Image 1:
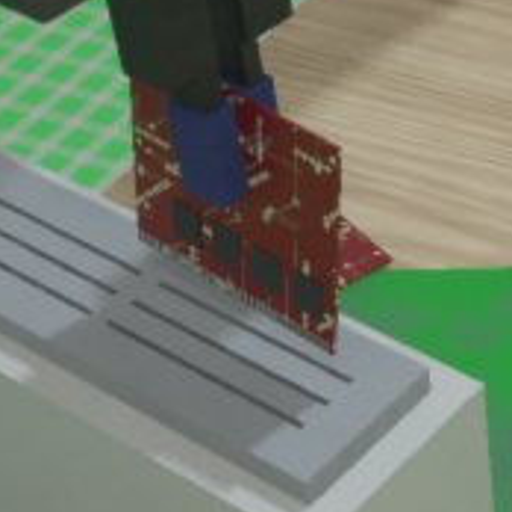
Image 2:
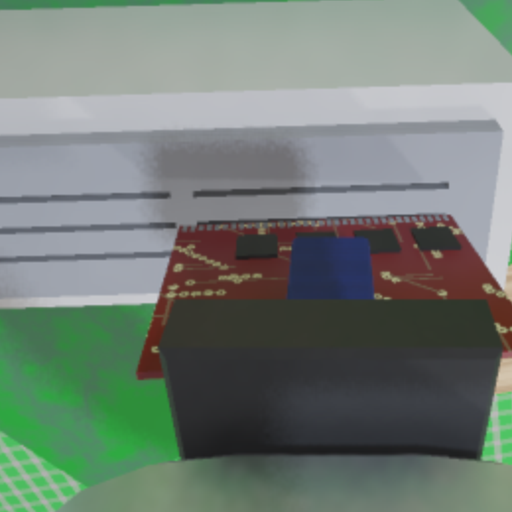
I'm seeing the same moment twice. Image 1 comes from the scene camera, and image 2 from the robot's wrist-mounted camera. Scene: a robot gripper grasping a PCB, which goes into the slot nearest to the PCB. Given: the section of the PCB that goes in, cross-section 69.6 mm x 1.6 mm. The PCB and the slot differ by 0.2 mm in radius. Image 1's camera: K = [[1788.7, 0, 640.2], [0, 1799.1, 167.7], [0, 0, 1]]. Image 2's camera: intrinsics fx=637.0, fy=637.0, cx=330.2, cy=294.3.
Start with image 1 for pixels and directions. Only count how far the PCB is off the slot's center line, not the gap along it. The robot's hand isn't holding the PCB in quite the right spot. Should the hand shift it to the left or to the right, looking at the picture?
It should shift it to the right.
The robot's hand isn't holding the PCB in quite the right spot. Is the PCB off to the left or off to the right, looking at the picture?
It's off to the left.
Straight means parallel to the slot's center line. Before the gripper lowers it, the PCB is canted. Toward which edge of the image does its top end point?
Right
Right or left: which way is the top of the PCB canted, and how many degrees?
Right, 7 degrees
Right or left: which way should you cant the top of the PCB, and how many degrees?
Left, 7 degrees
